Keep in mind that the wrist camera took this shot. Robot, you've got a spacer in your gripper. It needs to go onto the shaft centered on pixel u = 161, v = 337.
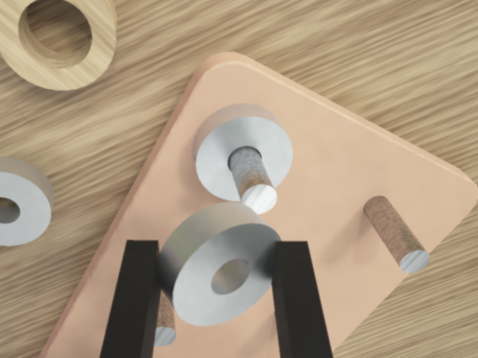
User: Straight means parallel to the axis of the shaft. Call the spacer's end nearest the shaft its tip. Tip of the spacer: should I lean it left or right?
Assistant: Right.
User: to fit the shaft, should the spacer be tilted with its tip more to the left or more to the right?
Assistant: right
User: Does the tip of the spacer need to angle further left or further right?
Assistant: Further right
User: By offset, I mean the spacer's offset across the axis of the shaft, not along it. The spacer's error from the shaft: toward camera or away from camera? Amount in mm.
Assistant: Toward camera, 47.0 mm.
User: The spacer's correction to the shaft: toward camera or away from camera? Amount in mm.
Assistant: Away from camera, 47.0 mm.
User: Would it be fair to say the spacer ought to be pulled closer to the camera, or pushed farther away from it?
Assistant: pushed
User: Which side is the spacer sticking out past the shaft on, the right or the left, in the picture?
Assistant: right
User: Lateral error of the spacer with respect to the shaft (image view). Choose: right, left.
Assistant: Right
